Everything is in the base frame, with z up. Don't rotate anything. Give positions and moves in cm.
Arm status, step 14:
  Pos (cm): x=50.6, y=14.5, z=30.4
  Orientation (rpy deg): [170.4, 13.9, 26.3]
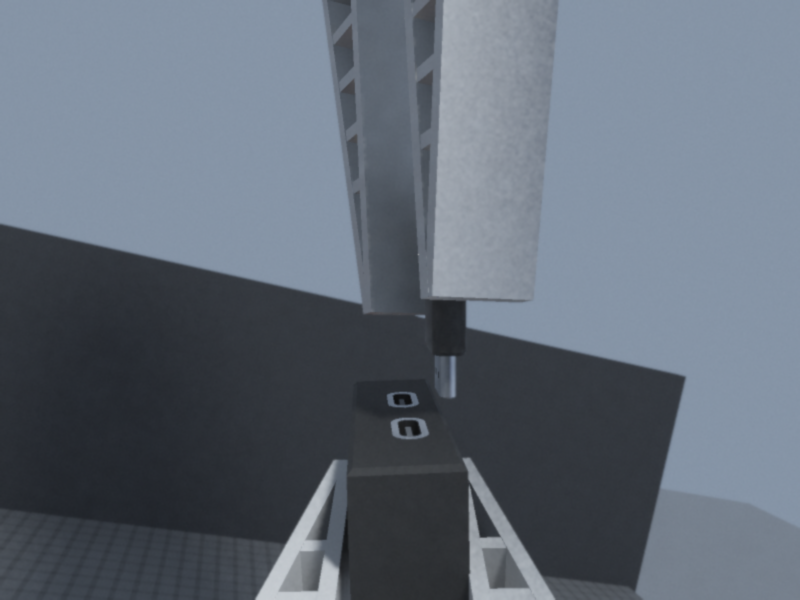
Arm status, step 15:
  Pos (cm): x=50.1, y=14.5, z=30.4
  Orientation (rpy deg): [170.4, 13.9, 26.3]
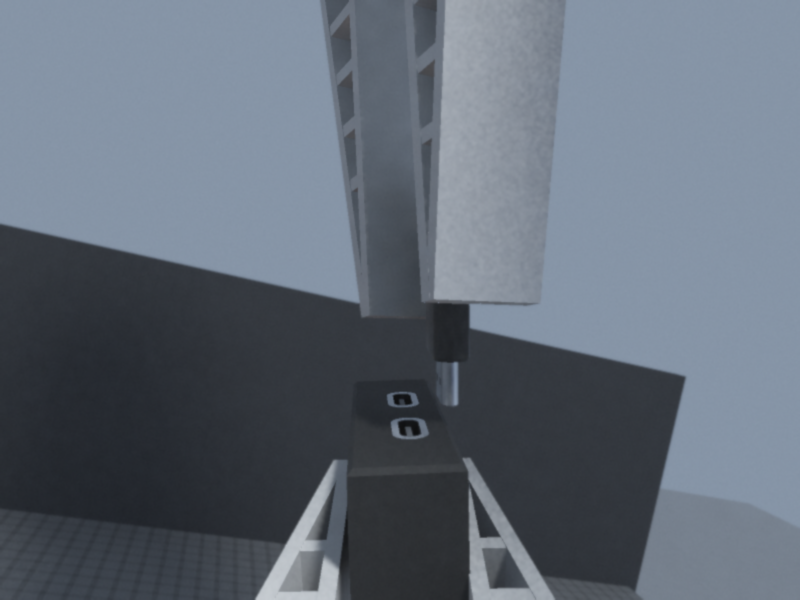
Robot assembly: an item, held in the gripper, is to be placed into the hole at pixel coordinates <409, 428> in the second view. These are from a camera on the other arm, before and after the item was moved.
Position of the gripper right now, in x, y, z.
x=50.1, y=14.5, z=30.4
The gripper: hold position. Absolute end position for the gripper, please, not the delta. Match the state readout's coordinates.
x=50.1, y=14.5, z=30.4
